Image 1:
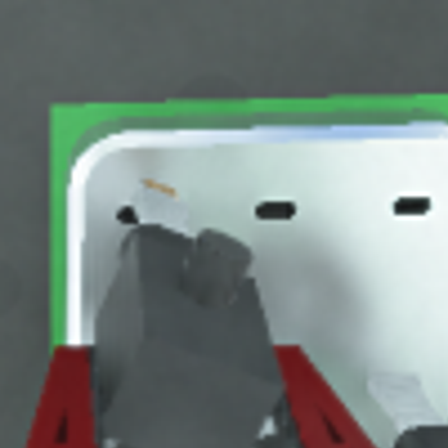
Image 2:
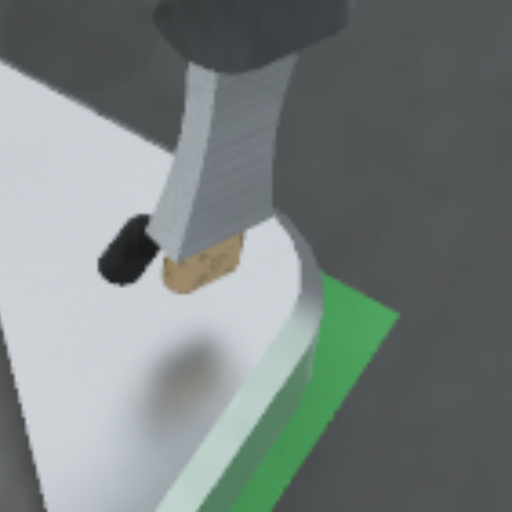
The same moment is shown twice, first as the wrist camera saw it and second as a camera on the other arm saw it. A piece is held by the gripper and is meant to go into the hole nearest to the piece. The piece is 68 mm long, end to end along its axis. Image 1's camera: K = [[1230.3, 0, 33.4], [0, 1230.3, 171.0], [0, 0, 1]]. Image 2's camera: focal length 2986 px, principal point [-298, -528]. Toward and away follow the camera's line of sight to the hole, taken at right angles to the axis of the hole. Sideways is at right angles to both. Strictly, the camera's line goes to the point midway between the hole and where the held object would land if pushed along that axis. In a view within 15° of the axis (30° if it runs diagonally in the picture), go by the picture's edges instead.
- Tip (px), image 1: [158, 190]
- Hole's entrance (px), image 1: [137, 215]
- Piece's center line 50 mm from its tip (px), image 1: [178, 335]
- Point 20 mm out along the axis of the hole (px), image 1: [155, 264]
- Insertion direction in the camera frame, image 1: [-0.06, -0.36, 0.93]
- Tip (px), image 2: [199, 271]
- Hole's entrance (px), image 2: [133, 249]
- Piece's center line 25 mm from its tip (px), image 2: [249, 29]
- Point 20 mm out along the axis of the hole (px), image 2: [154, 82]
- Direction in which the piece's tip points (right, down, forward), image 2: [-0.05, 0.83, 0.56]
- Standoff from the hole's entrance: 6 mm
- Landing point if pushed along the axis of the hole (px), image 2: [193, 315]
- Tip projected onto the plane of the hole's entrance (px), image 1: [153, 178]
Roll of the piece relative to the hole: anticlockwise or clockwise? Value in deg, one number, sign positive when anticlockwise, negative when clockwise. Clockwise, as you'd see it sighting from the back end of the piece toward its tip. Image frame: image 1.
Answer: -22.3
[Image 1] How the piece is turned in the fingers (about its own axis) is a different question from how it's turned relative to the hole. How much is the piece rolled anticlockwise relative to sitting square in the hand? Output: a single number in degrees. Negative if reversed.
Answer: -21.8
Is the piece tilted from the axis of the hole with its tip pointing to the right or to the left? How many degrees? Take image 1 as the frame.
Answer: Right, 5.7°
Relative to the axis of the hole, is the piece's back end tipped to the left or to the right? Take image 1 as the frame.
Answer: Left
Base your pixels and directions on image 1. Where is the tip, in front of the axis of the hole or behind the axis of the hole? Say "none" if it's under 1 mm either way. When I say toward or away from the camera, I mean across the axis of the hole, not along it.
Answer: In front
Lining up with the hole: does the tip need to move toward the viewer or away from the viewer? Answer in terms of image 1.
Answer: Away
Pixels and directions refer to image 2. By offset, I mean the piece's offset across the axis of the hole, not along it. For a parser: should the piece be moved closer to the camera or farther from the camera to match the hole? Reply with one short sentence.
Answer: It should be moved farther from the camera.
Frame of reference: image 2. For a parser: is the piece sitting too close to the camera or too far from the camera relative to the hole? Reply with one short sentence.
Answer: It is too close to the camera.
